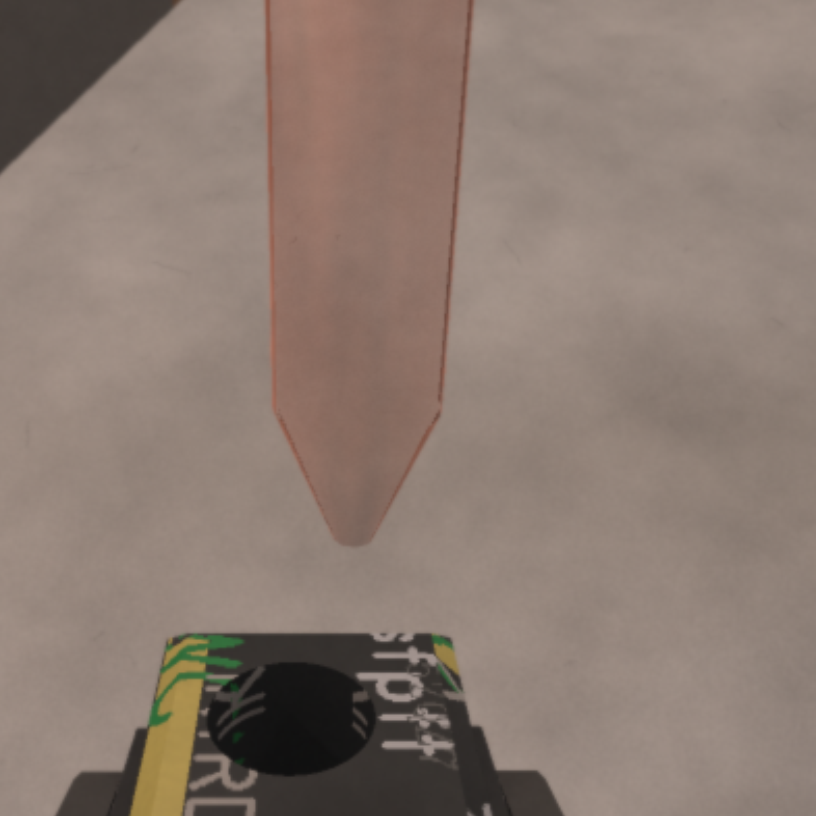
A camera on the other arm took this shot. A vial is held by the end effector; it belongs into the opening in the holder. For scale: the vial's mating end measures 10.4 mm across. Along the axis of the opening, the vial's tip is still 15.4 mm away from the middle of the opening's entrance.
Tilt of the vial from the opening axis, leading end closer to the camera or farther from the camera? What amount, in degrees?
0°

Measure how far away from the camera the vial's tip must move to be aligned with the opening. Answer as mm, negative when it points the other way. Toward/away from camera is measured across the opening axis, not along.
0.0

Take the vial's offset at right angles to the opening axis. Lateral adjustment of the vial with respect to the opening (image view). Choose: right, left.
Left

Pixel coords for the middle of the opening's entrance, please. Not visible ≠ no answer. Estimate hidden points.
(291, 714)

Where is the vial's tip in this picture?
(352, 536)

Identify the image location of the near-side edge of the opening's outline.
(288, 776)

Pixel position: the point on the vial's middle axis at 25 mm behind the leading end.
(365, 131)

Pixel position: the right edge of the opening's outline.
(375, 715)

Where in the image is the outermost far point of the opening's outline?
(293, 662)

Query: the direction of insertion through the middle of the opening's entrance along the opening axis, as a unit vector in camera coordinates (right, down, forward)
[0.00, 0.88, 0.48]

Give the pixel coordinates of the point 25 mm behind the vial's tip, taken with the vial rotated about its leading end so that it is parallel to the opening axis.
(362, 131)

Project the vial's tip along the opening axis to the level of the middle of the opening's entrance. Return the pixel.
(348, 715)

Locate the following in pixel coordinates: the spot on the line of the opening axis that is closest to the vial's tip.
(288, 536)

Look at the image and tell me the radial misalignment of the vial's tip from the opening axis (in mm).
4.3 mm
